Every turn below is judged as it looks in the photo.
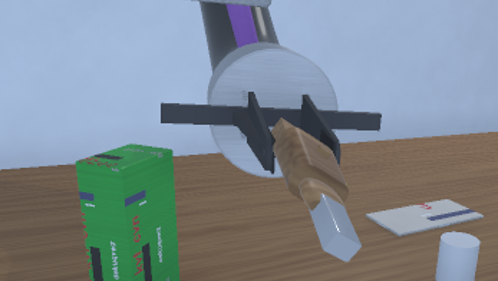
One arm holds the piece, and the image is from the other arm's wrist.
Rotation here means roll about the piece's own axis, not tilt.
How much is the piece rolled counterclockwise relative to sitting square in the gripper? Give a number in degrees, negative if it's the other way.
-32
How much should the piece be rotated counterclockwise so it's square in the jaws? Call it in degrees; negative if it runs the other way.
32
